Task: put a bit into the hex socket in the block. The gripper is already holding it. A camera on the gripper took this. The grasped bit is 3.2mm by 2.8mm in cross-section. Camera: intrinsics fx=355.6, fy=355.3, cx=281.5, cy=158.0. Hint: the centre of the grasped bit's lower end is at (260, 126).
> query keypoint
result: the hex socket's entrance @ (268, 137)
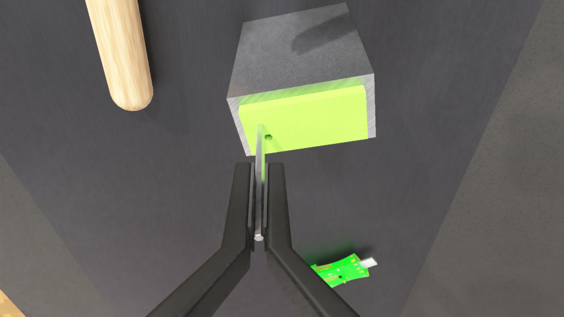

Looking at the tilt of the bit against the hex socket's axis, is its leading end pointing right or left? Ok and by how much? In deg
2° left

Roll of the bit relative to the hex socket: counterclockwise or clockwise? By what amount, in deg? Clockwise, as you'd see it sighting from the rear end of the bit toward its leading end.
Hard to tell from this view: somewhere between 17° clockwise and 20° counterclockwise. A closer look or another angle would help.

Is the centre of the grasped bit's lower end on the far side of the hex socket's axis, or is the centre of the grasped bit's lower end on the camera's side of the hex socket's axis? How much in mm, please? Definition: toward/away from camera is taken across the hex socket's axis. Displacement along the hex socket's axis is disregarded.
5 mm to the camera's side

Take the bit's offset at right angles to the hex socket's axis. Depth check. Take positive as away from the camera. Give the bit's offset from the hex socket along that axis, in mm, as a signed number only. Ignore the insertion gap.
-5
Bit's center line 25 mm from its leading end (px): (259, 168)
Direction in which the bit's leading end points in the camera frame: [-0.04, -0.64, 0.76]

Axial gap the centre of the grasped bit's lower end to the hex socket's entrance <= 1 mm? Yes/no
Yes
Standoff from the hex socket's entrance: 0 mm
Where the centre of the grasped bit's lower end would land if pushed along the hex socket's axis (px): (260, 126)
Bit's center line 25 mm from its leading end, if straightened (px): (257, 170)
